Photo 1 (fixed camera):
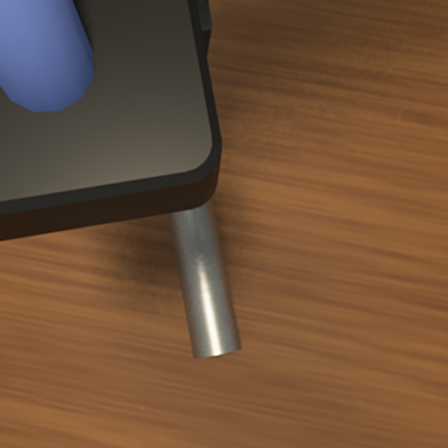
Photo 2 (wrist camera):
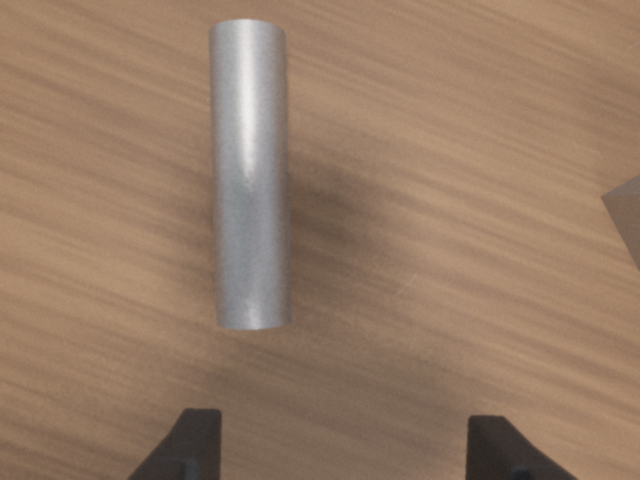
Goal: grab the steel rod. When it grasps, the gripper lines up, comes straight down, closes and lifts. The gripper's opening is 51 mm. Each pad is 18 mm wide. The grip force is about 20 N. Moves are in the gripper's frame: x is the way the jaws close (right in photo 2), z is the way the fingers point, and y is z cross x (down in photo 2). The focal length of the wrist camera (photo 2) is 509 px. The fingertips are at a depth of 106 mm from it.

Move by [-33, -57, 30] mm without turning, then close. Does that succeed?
No.

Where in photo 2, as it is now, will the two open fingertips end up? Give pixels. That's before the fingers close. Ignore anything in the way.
[119, 184] and [316, 191]

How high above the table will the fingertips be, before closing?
20 mm

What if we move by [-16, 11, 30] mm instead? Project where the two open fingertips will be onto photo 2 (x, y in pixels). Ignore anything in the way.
[178, 442] and [369, 446]

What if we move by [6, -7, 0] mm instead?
[252, 426] and [496, 432]
